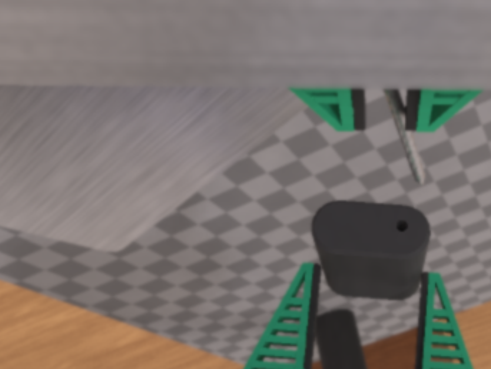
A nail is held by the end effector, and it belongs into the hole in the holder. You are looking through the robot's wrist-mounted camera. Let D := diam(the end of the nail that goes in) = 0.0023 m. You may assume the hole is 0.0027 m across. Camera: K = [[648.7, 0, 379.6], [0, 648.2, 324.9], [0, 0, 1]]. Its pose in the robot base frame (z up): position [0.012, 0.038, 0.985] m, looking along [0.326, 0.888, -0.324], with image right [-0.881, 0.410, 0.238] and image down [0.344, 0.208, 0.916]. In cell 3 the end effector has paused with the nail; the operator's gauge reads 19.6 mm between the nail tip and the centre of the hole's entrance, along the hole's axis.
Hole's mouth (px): [401, 225]
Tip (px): [421, 184]
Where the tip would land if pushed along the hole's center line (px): [416, 221]
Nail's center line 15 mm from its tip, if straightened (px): [427, 147]

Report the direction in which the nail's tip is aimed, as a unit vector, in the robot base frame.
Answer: [0.21, 0.98, -0.01]

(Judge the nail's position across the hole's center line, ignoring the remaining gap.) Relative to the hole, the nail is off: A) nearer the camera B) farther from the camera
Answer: B

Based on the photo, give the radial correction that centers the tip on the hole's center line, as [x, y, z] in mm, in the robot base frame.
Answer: [3.1, -1.3, 0.1]

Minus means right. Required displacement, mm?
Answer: 3 mm

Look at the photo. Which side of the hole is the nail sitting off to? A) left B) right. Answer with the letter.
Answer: B

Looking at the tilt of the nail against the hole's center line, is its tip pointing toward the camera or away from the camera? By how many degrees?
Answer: Toward, 3°

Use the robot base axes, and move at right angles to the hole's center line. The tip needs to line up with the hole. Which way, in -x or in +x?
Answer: +x

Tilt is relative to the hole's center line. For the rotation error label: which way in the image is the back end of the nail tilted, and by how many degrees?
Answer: Left, 13°

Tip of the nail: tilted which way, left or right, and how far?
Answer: 13° to the right
